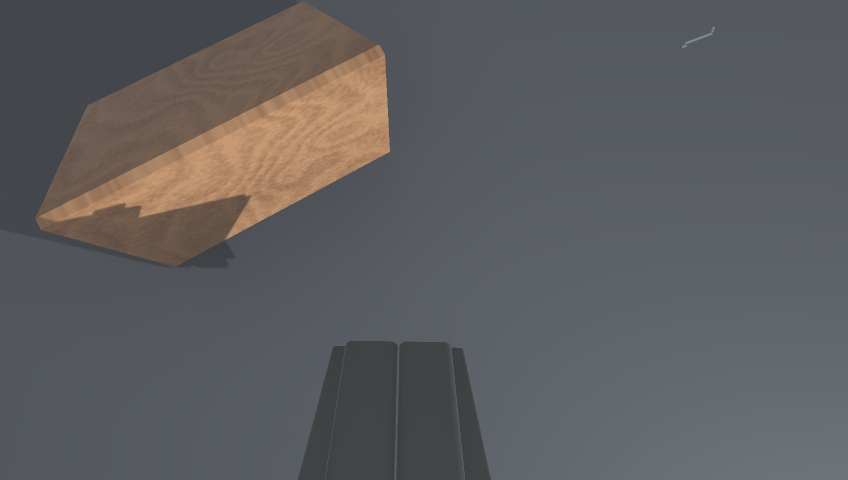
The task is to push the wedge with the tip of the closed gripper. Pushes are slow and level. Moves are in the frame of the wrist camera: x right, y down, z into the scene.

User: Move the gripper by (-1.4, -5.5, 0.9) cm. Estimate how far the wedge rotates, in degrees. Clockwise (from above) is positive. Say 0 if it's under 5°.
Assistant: -29
